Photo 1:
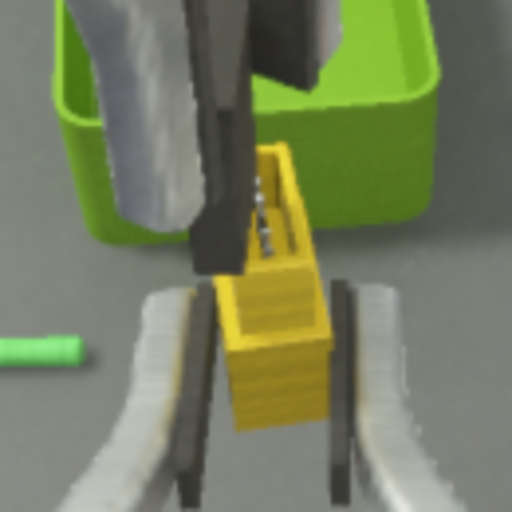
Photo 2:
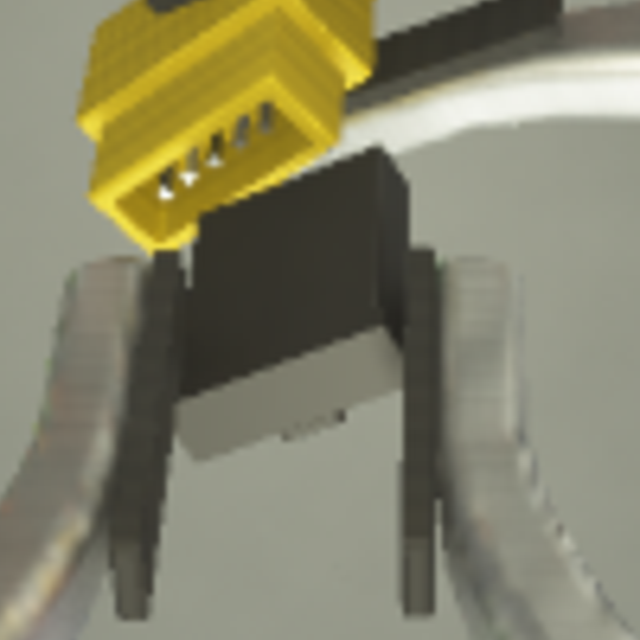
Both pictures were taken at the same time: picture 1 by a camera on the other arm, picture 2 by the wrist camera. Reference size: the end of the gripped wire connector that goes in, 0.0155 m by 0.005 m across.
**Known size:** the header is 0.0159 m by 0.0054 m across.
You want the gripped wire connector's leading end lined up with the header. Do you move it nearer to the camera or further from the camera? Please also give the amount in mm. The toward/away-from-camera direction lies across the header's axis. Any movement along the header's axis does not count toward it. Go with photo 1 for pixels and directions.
6.1 mm further
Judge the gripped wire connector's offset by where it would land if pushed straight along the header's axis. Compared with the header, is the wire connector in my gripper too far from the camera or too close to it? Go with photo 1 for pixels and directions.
It's too close to the camera.
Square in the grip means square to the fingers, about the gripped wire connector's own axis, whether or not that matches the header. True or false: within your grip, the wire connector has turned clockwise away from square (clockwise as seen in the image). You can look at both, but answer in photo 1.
False
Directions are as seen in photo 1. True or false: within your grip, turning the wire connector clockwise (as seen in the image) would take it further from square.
False
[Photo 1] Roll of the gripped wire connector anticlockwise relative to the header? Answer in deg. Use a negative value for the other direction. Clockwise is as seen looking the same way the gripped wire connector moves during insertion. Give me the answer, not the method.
-12.0
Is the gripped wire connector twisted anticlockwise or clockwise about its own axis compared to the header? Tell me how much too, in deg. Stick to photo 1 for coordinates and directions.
12.0 degrees clockwise
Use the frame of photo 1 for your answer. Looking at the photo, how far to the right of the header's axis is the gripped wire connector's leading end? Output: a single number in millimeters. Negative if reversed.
-3.6
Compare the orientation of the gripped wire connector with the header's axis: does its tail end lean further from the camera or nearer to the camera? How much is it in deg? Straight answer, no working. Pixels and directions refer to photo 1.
0.0 degrees
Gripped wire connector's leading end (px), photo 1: (226, 219)
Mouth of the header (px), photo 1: (261, 203)
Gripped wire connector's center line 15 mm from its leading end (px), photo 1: (216, 101)
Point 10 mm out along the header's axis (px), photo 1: (256, 130)
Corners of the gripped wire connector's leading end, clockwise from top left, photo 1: (209, 165), (258, 166), (245, 278), (192, 276)
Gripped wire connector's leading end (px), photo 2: (303, 201)
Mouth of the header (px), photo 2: (212, 173)
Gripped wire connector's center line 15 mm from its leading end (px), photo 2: (292, 333)
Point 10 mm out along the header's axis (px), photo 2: (201, 256)
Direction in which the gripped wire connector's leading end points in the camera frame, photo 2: [-0.02, -0.61, 0.79]
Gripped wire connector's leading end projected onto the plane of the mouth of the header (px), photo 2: (306, 169)
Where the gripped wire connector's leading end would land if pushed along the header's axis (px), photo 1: (229, 248)
